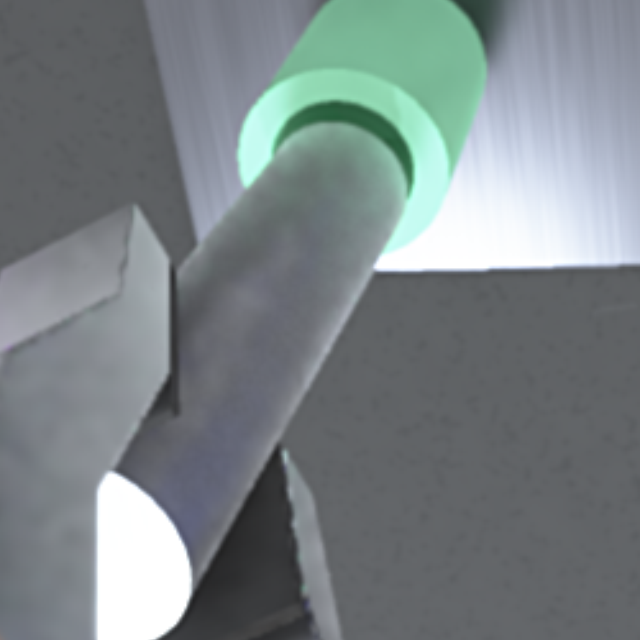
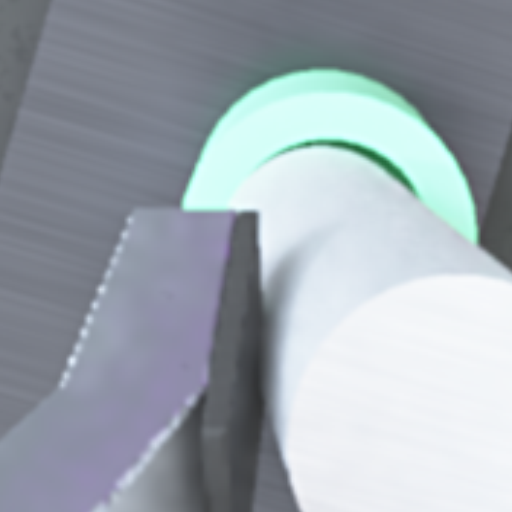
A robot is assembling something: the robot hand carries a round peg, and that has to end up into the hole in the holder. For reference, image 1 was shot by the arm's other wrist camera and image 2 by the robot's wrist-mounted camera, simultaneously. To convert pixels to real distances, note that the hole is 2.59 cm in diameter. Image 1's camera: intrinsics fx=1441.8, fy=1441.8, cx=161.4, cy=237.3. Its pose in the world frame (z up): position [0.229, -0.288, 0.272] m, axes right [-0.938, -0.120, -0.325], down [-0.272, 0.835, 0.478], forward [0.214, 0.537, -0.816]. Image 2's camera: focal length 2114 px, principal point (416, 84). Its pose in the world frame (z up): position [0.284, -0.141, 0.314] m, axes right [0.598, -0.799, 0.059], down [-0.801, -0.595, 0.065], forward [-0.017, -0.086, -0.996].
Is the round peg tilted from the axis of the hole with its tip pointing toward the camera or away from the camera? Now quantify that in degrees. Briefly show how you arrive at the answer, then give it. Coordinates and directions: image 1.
If it were straight, the round peg would be seen about 30° from end-on
It's seen about 28° from end-on
Its tail end leans 30 - 28 = 2° toward the camera, so its tip points away from the camera
=> away, 2 degrees
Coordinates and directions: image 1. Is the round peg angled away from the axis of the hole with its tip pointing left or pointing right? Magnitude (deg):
right, 4 degrees
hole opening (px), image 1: (341, 167)
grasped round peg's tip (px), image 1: (337, 189)
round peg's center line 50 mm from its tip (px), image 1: (245, 322)
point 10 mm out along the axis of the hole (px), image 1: (328, 193)
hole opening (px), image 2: (328, 239)
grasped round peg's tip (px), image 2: (318, 246)
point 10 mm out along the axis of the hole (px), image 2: (329, 251)
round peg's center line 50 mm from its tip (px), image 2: (365, 313)
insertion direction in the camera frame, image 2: [-0.06, -0.06, 1.00]
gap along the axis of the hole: 6.0 mm
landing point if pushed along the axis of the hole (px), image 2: (317, 239)
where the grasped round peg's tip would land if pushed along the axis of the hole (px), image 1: (344, 174)
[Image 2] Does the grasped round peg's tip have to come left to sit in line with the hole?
no
